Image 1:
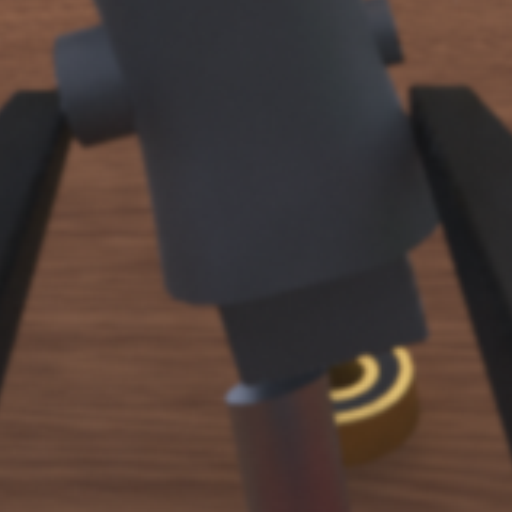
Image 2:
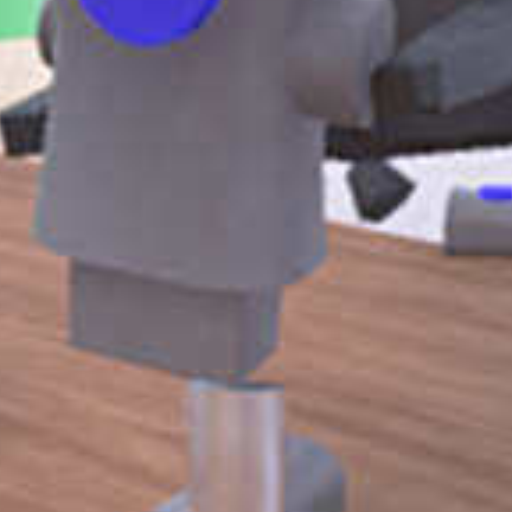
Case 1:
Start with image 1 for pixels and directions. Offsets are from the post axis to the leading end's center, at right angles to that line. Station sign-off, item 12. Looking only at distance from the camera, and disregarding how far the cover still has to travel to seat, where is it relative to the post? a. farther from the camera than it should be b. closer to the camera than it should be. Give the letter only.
a
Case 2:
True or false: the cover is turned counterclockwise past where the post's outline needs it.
False
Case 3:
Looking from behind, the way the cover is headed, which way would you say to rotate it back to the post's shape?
Counterclockwise.
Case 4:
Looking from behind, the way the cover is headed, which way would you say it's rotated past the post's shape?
Clockwise.
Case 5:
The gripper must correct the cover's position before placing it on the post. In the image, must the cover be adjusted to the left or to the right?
To the left
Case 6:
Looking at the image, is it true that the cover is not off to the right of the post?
No
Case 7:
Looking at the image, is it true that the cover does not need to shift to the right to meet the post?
Yes
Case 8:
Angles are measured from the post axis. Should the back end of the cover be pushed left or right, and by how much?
Right, 7.0°
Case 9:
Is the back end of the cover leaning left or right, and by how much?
Left, 7.0°
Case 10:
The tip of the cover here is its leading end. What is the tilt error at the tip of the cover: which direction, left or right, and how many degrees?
Right, 7.0°
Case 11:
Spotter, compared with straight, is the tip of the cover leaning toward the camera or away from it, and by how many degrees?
Toward the camera, 6.5°
